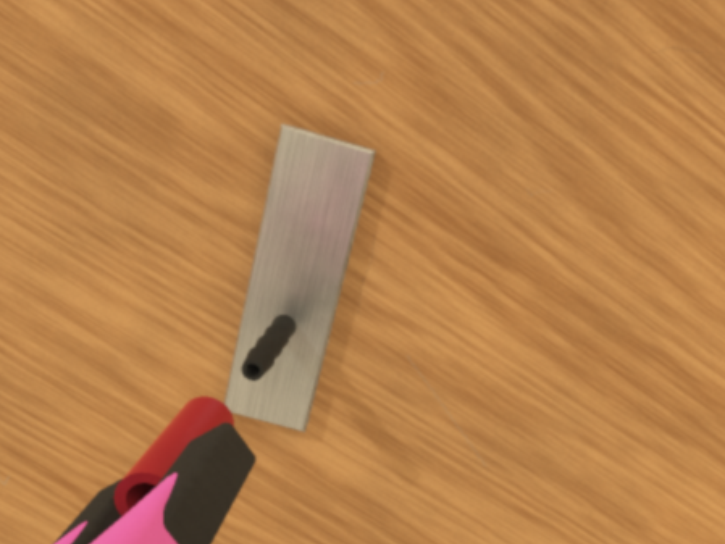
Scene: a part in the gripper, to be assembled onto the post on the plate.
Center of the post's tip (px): (252, 370)
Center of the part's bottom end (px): (207, 420)
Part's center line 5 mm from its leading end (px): (198, 432)
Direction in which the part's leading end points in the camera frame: [0.02, -0.31, 0.95]
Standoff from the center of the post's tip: 19.8 mm
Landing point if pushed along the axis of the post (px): (238, 378)
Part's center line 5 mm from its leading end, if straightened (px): (198, 432)
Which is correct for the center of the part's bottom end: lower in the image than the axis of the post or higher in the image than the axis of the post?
Lower
